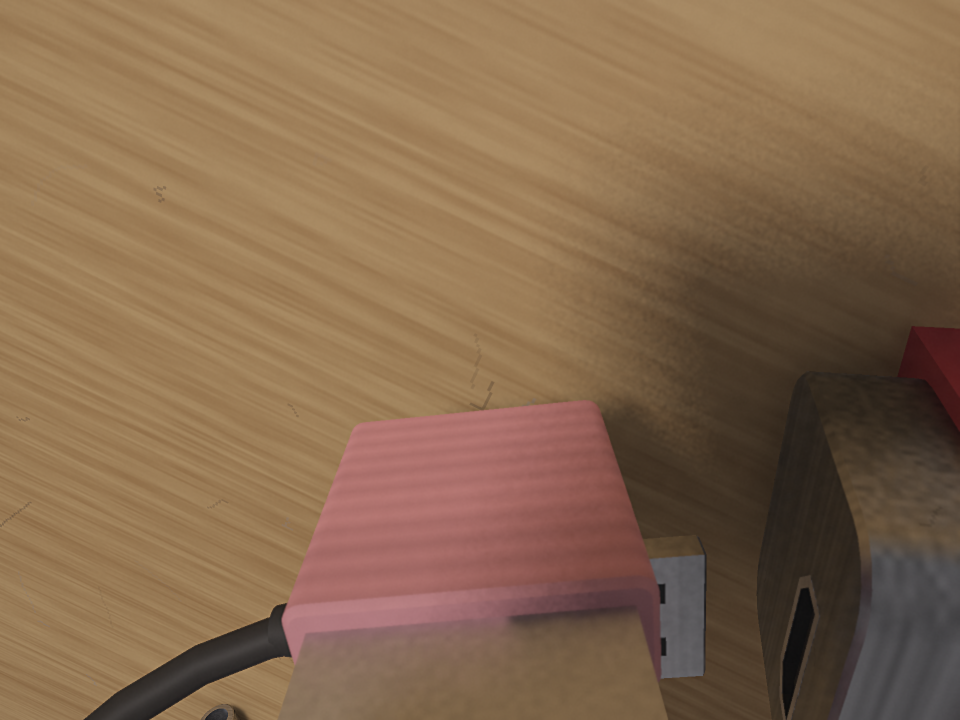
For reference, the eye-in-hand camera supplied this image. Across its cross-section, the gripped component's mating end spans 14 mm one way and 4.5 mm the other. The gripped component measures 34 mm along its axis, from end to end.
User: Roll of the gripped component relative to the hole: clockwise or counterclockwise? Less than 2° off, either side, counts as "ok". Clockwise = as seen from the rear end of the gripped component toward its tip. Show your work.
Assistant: Across its tip, its midline runs from [699, 656] to [700, 537]
Matched to the hole, that would run from [697, 650] to [702, 543]
So it's rolled about 6° counterclockwise
Answer: Counterclockwise
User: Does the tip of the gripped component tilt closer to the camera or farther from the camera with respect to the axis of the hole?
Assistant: Farther
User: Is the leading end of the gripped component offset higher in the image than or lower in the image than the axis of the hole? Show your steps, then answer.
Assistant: Tip at [699, 599], hole at [795, 648]
Gap along the axis ≈ 8.4 mm
Pushed straight in, it lands at [798, 613]
Its miss has a component of 34.9 px up in the image
Scale that way ≈ 11.89 px/mm
Offset = 34.9 / 11.89 = 2.9 mm
Answer: Higher
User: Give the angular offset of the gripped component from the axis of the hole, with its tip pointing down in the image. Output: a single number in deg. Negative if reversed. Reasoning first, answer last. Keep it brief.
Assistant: Tip at [699, 599]
10 mm back along its center line: [591, 607]
If it were straight, that would be at [590, 584]
The difference has a component of 23.1 px down in the image
At about 11.14 px/mm, that's 23.1 / 11.14 = 2.1 mm
Its rear end leans asin(2.1 / 10) = 12° that way, so its tip points up in the image
Answer: -12
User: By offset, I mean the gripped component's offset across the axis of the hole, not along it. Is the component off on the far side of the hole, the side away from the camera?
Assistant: No
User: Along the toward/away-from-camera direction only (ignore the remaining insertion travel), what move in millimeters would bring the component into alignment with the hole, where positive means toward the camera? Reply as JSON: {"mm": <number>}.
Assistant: {"mm": -1.1}
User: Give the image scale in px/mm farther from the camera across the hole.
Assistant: 2.7
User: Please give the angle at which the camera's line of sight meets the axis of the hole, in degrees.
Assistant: 78°
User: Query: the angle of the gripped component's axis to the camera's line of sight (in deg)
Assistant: 79°
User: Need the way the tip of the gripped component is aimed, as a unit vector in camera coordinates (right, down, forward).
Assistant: [0.99, -0.10, -0.07]
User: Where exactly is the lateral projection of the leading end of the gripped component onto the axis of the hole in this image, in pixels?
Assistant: [697, 633]
